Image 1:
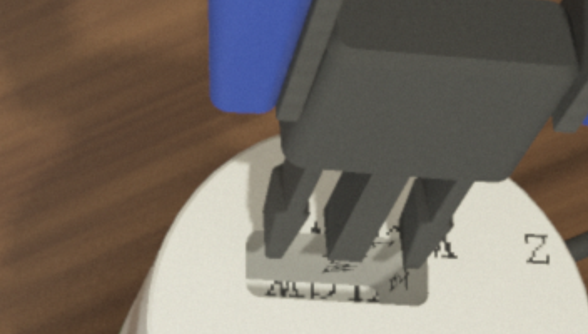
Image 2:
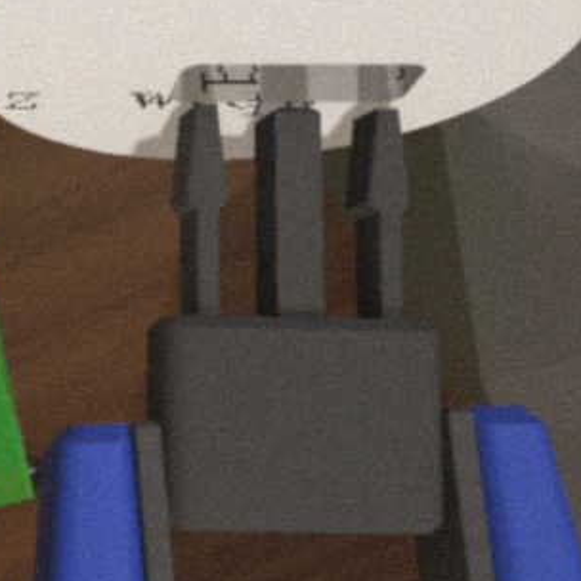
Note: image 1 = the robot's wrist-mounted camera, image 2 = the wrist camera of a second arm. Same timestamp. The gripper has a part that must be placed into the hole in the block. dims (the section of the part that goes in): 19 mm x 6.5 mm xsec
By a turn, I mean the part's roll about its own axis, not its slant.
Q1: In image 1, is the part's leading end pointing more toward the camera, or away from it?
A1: Away
